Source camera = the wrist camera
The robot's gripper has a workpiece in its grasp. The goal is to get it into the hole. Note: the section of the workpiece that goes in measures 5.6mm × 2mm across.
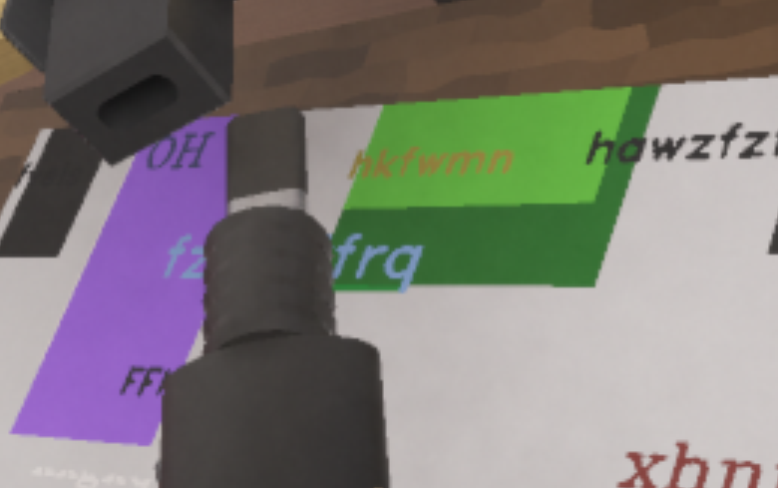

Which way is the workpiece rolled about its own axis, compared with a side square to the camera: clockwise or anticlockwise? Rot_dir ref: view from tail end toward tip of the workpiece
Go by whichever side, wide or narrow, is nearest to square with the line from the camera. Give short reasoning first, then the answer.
Across its tip, its midline runs from (227, 129) to (304, 114)
Square to the camera, that would run from (225, 122) to (305, 122)
So it's rolled about 14° anticlockwise
Answer: Anticlockwise
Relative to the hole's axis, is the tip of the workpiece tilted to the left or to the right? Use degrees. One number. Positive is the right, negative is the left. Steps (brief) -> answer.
Tip at (265, 122)
30 mm back along its center line: (272, 454)
If it were straight, that would be at (269, 462)
The difference has a component of 2.2 px to the right
At about 17.15 px/mm, that's 2.2 / 17.15 = 0.1 mm
Its tail end leans asin(0.1 / 30) = 0° that way
Answer: 0
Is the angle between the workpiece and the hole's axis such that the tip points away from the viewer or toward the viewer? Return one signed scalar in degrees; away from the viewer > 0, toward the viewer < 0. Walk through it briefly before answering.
Tip at (265, 122)
30 mm back along its center line: (272, 454)
If it were straight, that would be at (269, 462)
The difference has a component of 7.5 px toward the viewer
At about 10.6 px/mm, that's 7.5 / 10.6 = 0.7 mm
Its tail end leans asin(0.7 / 30) = 1° that way, so its tip points away from the viewer
Answer: 1
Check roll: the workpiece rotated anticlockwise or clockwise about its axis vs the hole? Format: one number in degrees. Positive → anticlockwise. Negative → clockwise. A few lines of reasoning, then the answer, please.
Across its tip, its midline runs from (227, 129) to (304, 114)
Matched to the hole, that would run from (233, 140) to (298, 104)
So it's rolled about 20° clockwise
Answer: -20
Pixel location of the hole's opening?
(137, 103)
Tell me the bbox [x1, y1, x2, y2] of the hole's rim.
[97, 75, 178, 130]
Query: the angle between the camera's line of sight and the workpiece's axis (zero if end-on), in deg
38
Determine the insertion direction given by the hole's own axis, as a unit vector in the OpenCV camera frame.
[-0.06, -0.83, 0.55]
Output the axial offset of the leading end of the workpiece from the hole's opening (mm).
1.9
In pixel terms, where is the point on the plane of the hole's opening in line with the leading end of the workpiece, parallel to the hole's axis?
(265, 104)
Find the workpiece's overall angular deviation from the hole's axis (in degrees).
1
